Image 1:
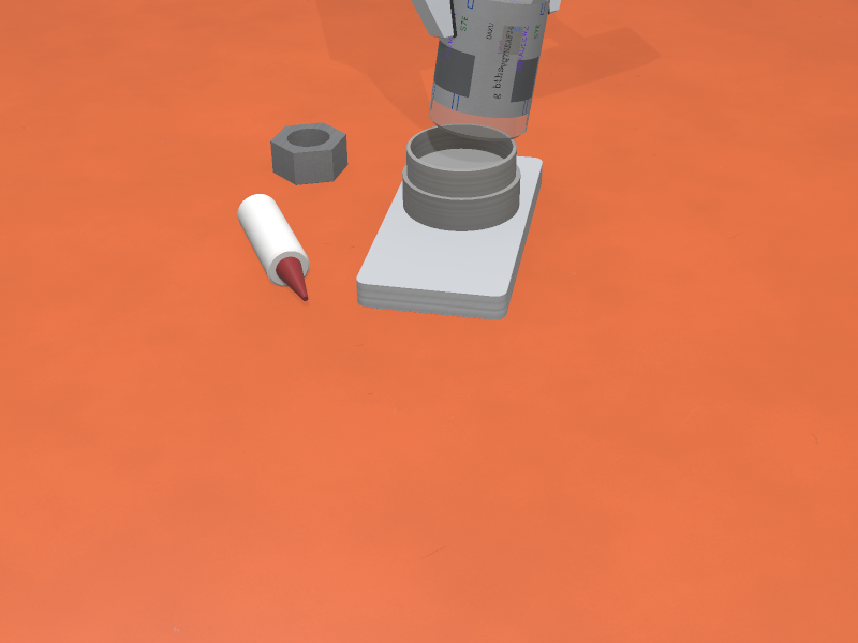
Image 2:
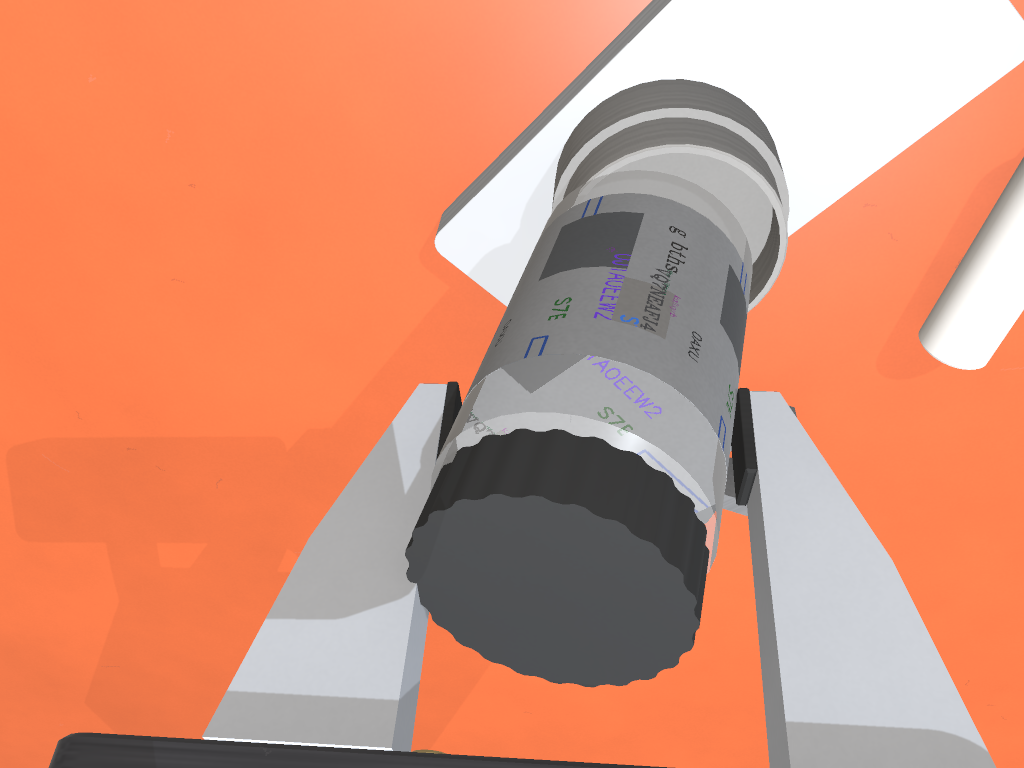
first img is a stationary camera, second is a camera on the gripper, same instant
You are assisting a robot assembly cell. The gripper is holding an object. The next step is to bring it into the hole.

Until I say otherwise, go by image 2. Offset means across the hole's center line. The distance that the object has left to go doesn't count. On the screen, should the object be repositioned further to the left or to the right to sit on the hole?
It should be repositioned further to the right.
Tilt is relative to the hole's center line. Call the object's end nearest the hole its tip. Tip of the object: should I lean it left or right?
Left.
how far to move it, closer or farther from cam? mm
farther, 3.7 mm
